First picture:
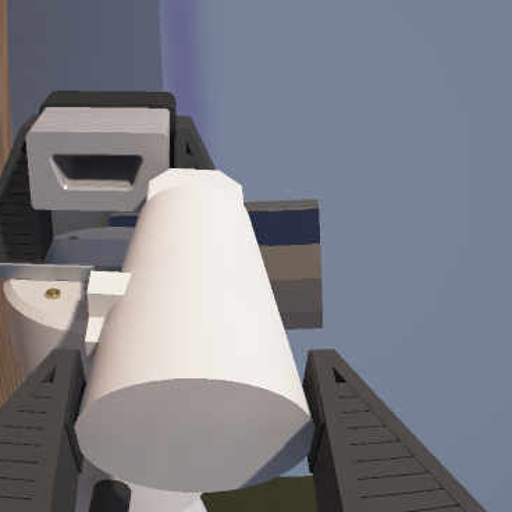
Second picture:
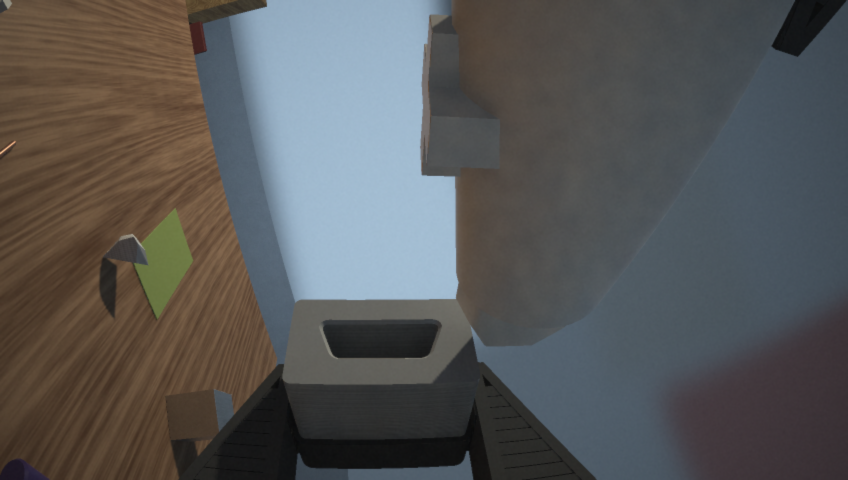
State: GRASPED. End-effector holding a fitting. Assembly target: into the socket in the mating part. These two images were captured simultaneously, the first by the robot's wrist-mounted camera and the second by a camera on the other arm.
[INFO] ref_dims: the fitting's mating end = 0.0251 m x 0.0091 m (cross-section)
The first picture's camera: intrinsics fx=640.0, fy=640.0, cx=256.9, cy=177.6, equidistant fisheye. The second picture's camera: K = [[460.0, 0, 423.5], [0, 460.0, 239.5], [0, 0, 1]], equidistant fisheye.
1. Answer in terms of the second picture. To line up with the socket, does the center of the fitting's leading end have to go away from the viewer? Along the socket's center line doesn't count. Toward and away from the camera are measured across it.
No
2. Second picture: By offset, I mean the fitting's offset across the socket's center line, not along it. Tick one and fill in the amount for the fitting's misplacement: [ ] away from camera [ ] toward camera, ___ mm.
Away from camera, 5 mm
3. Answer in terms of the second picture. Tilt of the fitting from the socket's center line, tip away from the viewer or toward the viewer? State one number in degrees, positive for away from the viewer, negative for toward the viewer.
10
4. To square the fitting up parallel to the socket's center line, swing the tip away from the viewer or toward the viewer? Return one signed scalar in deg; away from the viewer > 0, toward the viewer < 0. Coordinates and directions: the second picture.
-10
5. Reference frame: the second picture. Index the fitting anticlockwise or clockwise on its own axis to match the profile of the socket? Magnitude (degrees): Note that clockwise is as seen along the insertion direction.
2 degrees anticlockwise
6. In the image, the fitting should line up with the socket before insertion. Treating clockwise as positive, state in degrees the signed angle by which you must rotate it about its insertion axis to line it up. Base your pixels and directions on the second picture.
-2°
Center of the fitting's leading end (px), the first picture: (194, 177)
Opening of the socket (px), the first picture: (96, 172)
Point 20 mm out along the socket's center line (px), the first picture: (86, 202)
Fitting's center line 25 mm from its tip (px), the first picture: (194, 231)
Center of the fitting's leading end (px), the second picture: (508, 336)
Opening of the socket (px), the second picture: (380, 338)
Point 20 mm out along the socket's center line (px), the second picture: (380, 268)
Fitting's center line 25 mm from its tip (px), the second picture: (535, 262)
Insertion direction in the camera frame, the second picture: [-0.06, 0.80, 0.60]
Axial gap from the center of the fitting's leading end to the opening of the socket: 1 mm
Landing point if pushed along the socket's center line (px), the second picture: (507, 337)
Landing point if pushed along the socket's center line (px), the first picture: (194, 176)
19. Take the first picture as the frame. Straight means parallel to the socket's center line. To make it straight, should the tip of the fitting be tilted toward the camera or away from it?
The tip should be tilted 10° away from the camera.
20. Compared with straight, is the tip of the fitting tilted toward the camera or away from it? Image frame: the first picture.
The tip is tilted 10° toward the camera.
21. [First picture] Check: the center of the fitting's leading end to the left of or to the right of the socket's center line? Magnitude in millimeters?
28 mm right
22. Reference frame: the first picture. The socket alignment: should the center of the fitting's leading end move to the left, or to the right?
Left
